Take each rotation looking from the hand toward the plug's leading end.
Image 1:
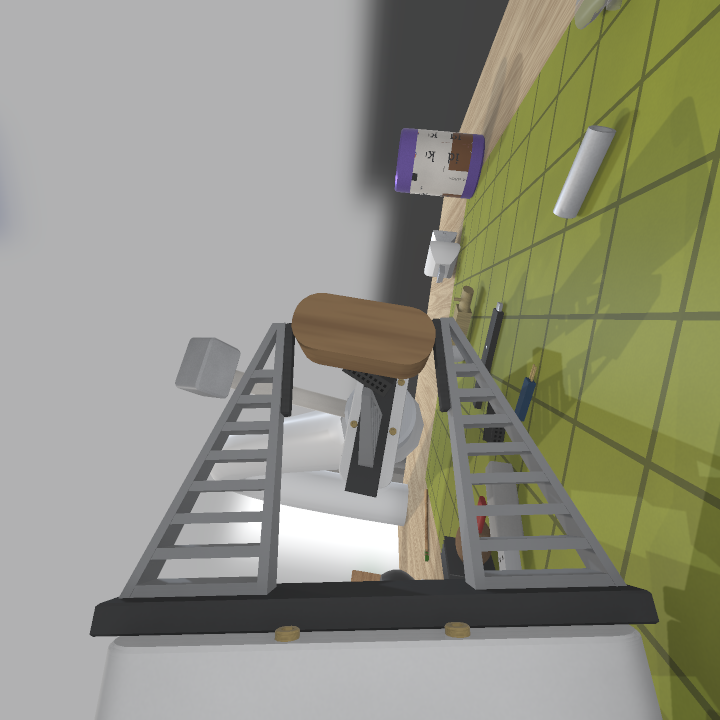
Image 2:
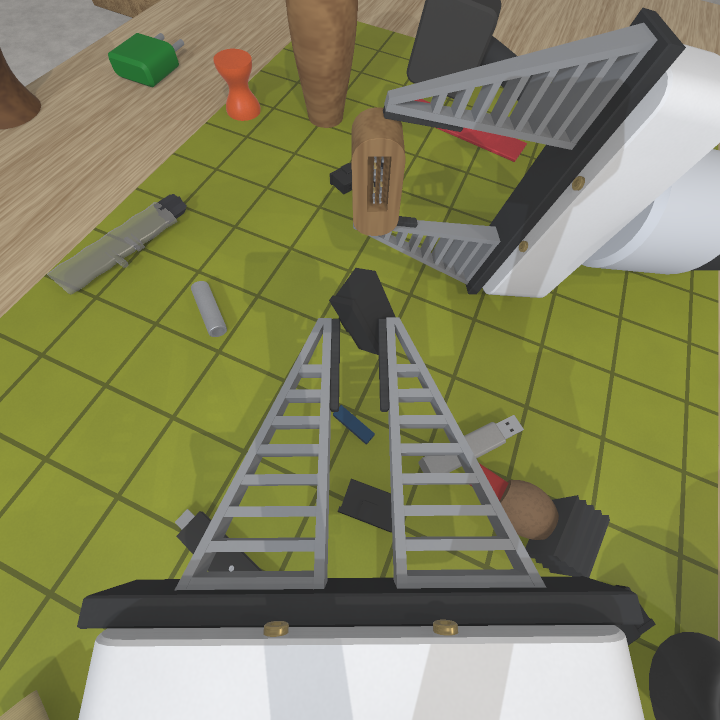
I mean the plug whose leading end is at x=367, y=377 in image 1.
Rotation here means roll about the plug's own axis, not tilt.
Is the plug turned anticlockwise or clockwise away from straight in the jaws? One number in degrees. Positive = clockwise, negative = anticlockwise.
-23.9

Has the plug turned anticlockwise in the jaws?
Yes
